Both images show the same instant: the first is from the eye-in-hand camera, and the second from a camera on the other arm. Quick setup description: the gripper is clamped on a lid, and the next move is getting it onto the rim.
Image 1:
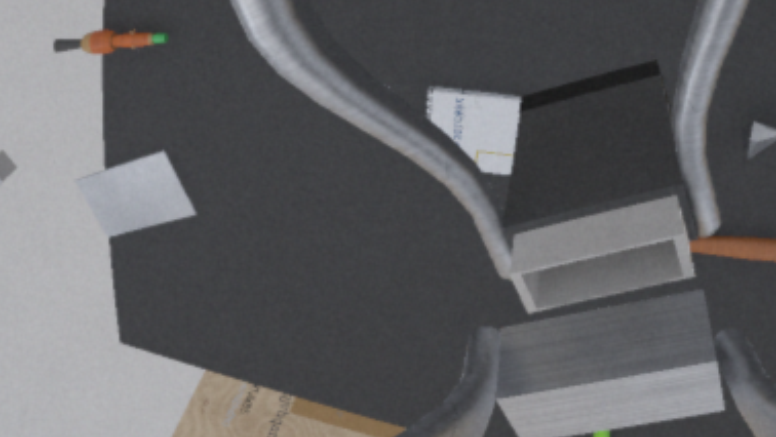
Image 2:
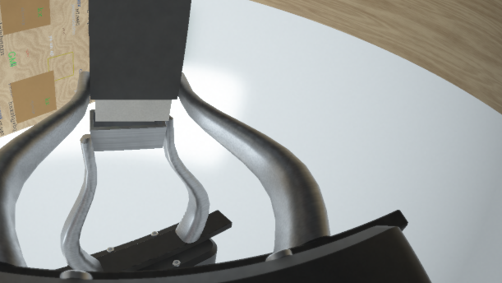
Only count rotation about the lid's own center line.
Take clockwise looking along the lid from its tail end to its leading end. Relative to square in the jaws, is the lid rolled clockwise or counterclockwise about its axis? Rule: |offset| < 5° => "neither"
counterclockwise

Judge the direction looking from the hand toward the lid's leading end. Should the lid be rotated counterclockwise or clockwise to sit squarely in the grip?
clockwise

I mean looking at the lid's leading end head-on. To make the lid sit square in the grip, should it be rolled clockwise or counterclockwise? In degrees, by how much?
counterclockwise, 17.1°
